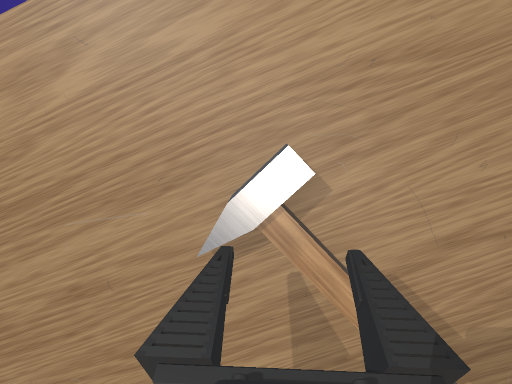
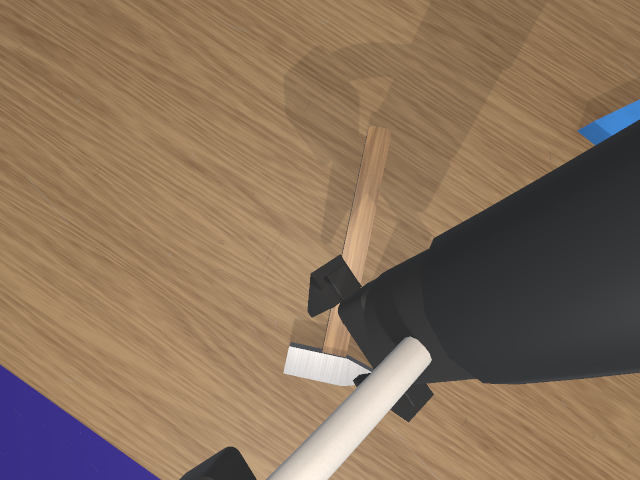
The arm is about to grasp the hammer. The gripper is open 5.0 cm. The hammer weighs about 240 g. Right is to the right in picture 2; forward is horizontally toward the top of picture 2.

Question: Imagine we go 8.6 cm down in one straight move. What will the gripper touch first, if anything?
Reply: The hammer
